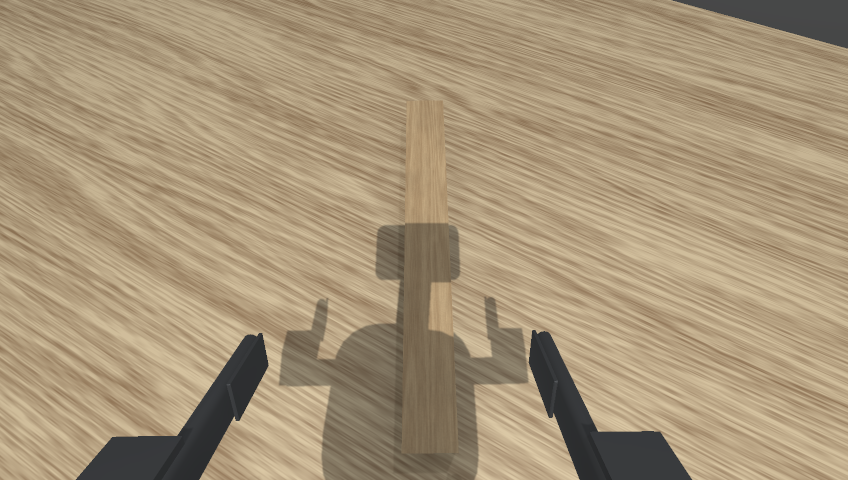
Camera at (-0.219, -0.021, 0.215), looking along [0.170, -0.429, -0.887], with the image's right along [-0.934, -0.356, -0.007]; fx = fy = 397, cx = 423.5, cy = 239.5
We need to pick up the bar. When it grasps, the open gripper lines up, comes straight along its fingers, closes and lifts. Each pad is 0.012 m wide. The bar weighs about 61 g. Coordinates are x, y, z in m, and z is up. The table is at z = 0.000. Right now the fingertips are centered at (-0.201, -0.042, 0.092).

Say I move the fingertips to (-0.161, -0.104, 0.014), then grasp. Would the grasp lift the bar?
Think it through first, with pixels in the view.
Open fingertips: (310, 250) and (454, 248)
Their height above the table: 0.014 m
Way in: clear.
The fingers overlap it by 0.016 m from their tips.
Width at the pads: 0.026 m
Once gripped, the pads press on it about 5° from head-on.
Weight: about 61 g
Center of mass: (426, 245)
The pads can hold that.
Answer: Yes.

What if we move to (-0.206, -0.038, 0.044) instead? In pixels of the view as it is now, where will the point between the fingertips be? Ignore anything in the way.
(413, 387)

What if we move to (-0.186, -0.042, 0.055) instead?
(369, 354)
